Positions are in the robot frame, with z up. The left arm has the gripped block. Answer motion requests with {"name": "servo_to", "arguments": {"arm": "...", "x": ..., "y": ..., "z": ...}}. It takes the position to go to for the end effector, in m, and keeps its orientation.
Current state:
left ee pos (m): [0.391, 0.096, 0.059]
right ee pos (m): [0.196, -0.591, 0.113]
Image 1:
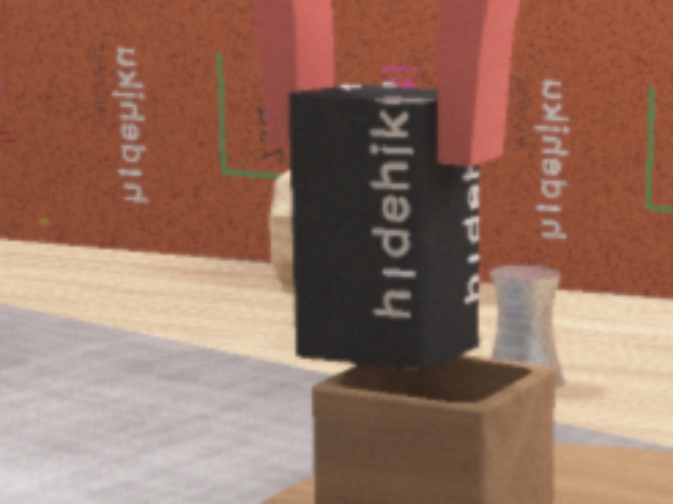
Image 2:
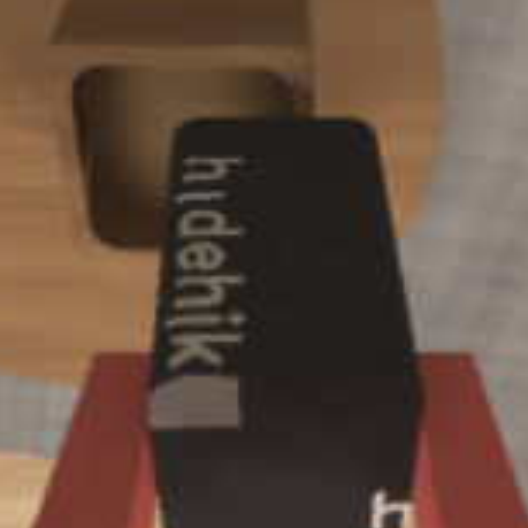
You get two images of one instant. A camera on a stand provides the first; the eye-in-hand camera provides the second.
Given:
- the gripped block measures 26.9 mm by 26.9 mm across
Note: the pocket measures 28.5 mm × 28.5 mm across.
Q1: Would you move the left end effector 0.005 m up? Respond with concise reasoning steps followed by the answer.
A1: Now at [0.391, 0.096, 0.059]
Move by [0.000, 0.000, 0.005]
x: 0.391 + 0.000 = 0.391
y: 0.096 + 0.000 = 0.096
z: 0.059 + 0.005 = 0.064
=> {"name": "servo_to", "arguments": {"arm": "left", "x": 0.391, "y": 0.096, "z": 0.064}}
